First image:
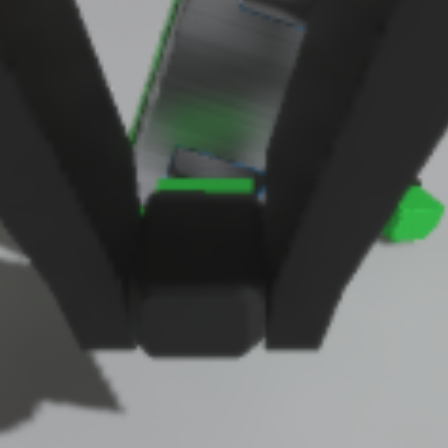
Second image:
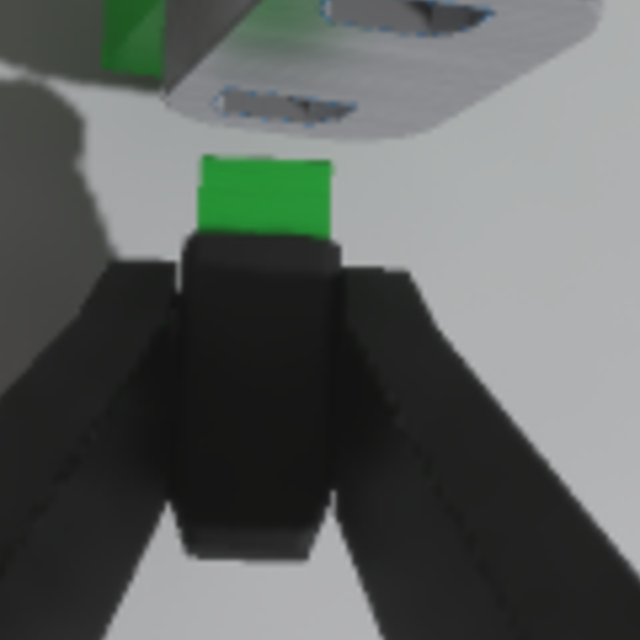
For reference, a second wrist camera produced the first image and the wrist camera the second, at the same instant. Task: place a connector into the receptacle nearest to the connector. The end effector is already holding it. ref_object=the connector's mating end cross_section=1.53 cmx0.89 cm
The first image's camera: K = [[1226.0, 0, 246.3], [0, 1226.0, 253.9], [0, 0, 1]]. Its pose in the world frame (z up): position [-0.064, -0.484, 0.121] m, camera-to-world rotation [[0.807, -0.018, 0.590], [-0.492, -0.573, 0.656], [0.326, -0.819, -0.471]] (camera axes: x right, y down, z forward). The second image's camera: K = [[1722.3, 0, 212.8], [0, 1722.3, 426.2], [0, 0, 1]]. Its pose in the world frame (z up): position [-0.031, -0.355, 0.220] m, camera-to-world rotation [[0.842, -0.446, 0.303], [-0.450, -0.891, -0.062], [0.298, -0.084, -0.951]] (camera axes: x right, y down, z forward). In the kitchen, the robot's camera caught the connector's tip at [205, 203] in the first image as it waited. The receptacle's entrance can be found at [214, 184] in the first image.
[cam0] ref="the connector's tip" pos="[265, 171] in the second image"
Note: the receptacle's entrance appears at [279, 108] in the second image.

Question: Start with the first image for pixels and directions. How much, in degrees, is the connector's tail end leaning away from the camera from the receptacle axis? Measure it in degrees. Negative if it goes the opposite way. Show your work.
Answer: If it were straight, the connector would be seen about 28° from end-on
It's seen about 20° from end-on
Its tail end leans 28 - 20 = 8° nearer to the camera, so its tip points further from the camera
Answer: -8
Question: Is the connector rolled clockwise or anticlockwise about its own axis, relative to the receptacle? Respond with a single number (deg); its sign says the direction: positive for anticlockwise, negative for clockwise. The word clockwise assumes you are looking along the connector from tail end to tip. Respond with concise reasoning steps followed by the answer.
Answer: Across its tip, its midline runs from [159, 203] to [252, 204]
Matched to the receptacle, that would run from [161, 189] to [249, 218]
So it's rolled about 18° anticlockwise
Answer: 18
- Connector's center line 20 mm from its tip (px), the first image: [201, 250]
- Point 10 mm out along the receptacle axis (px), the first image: [213, 212]
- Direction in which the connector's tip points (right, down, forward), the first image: [0.00, -0.39, 0.92]
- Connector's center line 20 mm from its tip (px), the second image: [257, 333]
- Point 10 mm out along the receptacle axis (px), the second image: [276, 190]
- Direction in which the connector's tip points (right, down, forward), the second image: [0.05, -0.97, 0.23]
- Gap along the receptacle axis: 7.9 mm
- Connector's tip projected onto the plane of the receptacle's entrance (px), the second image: [268, 106]
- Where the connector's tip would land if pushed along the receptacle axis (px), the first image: [206, 182]
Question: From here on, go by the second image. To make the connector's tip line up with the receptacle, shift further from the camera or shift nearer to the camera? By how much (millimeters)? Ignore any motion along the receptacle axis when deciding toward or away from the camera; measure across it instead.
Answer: 0.4 mm further
